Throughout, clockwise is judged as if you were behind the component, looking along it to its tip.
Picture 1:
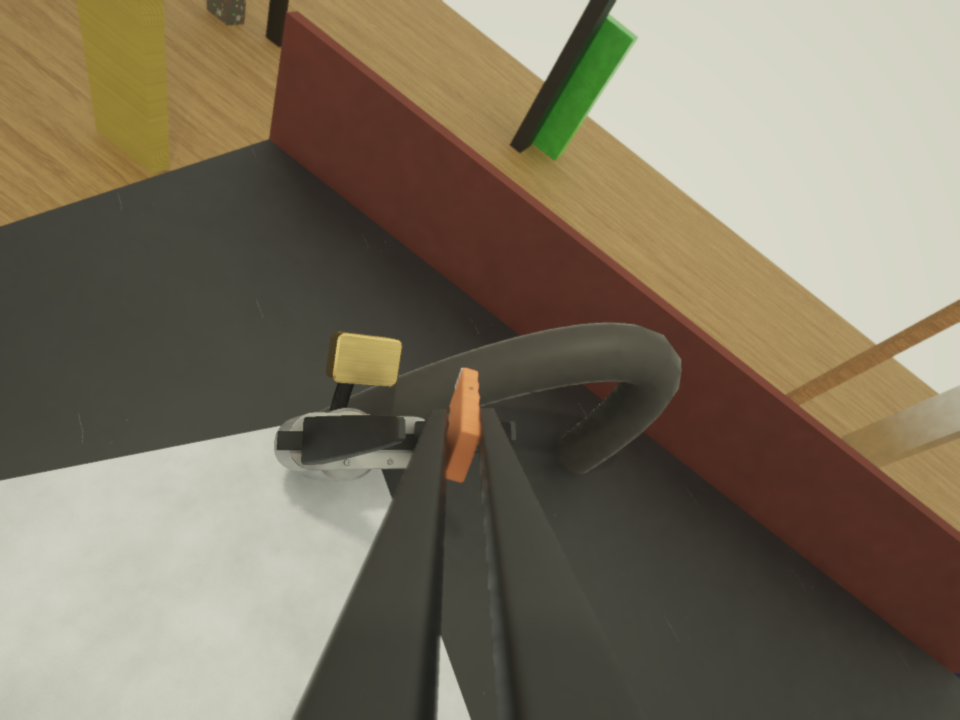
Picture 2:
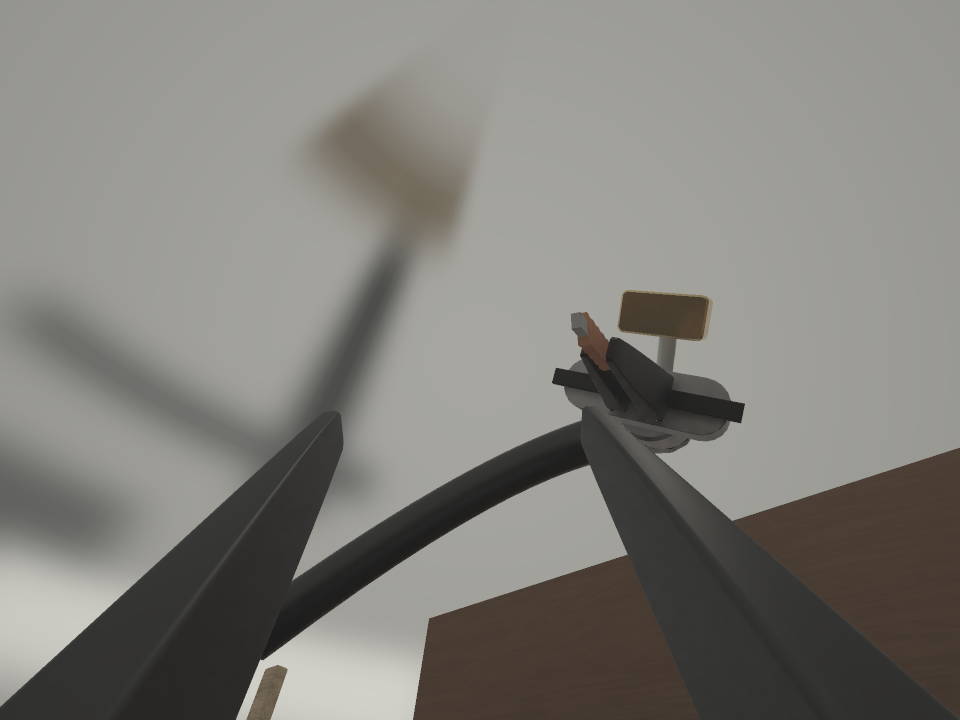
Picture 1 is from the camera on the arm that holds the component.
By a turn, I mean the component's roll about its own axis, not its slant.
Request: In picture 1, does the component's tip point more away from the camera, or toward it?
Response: Away
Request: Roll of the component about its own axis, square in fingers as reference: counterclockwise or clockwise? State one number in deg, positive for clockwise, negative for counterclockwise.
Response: 19
